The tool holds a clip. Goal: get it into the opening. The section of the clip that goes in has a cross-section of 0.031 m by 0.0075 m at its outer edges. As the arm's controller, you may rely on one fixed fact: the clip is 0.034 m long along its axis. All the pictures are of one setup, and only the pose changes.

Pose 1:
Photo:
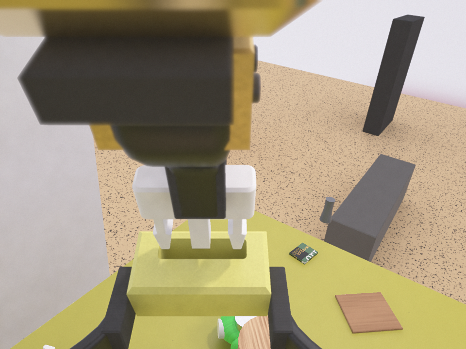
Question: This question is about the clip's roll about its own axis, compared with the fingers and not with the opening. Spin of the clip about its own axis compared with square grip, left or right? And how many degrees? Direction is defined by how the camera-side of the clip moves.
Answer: 0°

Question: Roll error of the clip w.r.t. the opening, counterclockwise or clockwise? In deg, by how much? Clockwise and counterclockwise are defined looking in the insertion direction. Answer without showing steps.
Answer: 0°

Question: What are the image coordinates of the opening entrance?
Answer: (202, 248)

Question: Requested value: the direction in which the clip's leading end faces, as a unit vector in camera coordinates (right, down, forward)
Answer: [0.00, 0.67, 0.74]

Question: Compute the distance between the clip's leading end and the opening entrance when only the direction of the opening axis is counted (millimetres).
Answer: 5.8 mm

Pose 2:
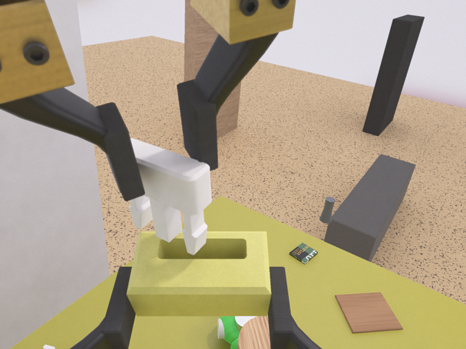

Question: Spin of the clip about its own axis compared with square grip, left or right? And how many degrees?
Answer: right, 31°

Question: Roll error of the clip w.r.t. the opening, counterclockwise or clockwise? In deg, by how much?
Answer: clockwise, 32°

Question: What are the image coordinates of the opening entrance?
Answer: (202, 248)

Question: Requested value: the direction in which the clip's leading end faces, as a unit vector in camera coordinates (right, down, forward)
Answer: [0.02, 0.83, 0.56]

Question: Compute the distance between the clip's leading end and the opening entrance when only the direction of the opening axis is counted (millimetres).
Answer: 2.7 mm

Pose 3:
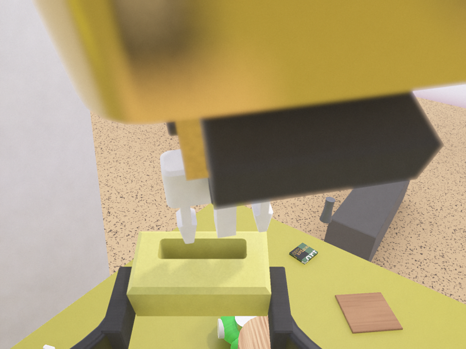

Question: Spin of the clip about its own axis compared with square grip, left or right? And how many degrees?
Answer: right, 1°

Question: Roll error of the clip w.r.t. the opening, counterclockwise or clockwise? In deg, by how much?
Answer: counterclockwise, 11°

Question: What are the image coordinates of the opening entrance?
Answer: (202, 248)

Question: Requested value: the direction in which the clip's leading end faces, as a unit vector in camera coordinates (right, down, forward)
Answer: [0.00, 0.72, 0.69]

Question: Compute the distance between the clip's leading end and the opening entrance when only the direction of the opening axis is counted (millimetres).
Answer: 12.2 mm

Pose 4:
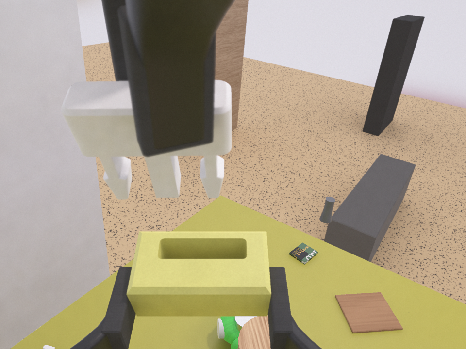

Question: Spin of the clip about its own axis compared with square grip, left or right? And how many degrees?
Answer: left, 22°

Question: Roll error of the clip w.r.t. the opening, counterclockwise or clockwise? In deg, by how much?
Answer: counterclockwise, 1°

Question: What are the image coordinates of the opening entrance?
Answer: (202, 248)

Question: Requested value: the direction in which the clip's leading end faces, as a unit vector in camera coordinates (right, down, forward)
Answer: [0.00, 0.61, 0.79]

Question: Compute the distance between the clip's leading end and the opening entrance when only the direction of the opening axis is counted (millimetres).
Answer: 38.9 mm

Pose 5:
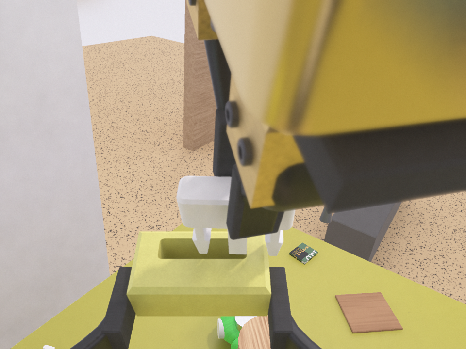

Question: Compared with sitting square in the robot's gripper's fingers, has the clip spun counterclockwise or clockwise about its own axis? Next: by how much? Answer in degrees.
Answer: clockwise, 16°

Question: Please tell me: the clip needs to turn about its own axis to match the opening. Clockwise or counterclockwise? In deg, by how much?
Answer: counterclockwise, 3°

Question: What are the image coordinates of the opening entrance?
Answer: (202, 248)

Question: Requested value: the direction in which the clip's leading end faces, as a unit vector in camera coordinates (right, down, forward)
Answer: [0.03, 0.64, 0.77]

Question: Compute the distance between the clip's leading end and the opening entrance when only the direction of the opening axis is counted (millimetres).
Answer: 1.3 mm

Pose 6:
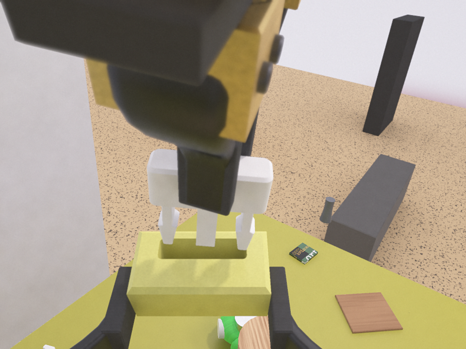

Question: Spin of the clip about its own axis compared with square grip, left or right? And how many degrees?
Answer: right, 14°

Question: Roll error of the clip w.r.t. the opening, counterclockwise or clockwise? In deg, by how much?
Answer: clockwise, 2°

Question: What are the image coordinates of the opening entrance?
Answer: (202, 248)

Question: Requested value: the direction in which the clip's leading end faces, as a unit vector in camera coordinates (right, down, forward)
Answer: [-0.09, 0.74, 0.66]

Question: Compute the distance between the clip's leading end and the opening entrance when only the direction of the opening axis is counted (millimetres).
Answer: 10.1 mm

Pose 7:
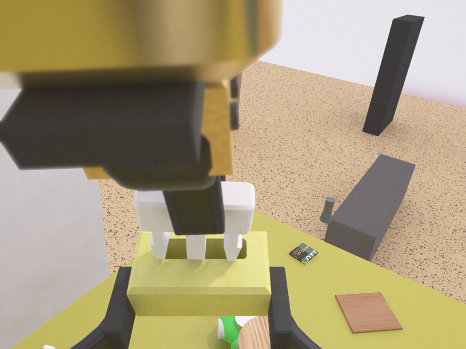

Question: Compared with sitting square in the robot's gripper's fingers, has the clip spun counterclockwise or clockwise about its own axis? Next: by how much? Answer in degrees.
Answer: 0°

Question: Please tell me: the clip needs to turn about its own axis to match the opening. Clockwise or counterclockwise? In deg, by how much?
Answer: 0°

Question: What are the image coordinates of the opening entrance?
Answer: (202, 248)

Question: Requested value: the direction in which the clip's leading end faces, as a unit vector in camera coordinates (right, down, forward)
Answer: [-0.06, 0.66, 0.75]

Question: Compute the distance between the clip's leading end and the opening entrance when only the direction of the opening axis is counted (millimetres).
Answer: 1.3 mm

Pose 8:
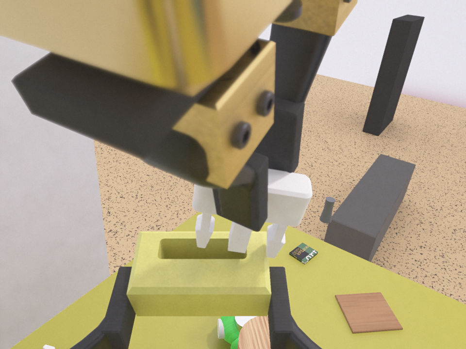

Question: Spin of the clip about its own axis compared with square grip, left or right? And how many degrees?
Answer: right, 25°

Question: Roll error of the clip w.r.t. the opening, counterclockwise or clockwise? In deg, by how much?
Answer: clockwise, 4°

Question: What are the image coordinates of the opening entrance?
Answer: (202, 248)

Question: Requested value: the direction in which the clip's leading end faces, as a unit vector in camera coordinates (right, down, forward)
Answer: [-0.16, 0.73, 0.66]

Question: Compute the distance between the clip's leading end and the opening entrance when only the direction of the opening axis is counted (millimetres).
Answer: 2.6 mm
